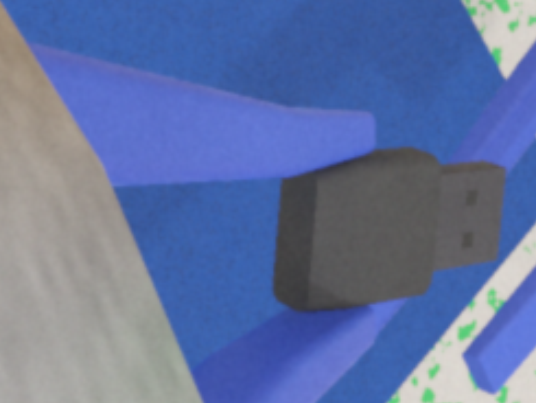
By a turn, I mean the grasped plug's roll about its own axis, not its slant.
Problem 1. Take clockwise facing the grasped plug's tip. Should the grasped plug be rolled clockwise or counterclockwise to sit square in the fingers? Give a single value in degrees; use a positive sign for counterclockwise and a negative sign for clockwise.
-8
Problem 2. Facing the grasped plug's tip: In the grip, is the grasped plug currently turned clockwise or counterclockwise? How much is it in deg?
counterclockwise, 8 degrees
